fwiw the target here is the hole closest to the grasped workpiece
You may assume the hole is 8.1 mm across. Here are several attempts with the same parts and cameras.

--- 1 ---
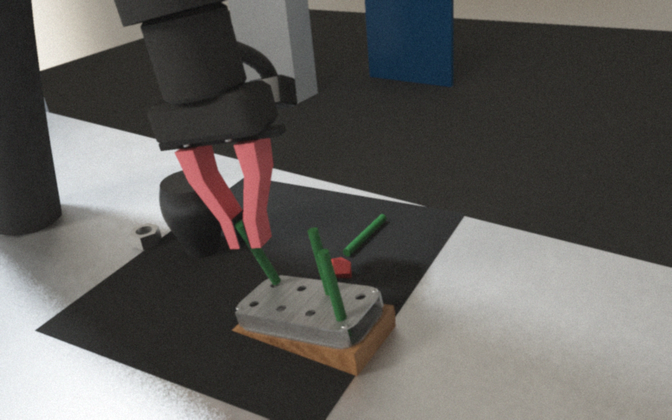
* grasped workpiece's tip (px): [276, 281]
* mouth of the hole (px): [275, 284]

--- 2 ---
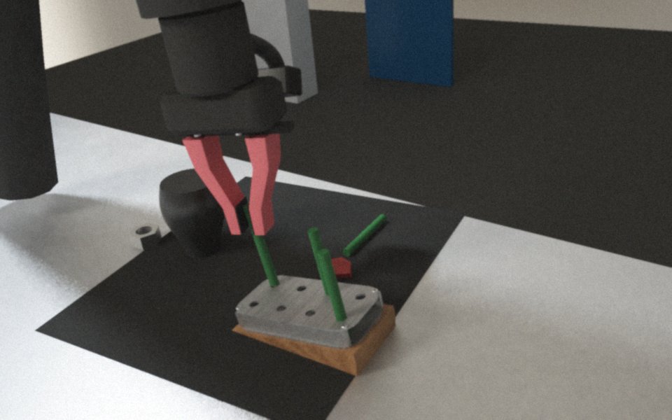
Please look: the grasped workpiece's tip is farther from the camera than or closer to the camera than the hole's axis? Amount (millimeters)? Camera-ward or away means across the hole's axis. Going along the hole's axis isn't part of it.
0.0 mm
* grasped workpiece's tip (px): [274, 284]
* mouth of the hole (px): [275, 284]

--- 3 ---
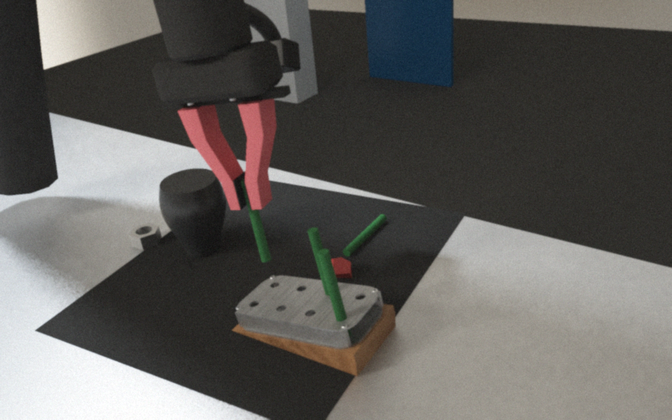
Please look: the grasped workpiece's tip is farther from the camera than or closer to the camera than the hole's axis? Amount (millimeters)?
closer, 1.4 mm
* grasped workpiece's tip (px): [266, 259]
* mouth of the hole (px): [275, 284]
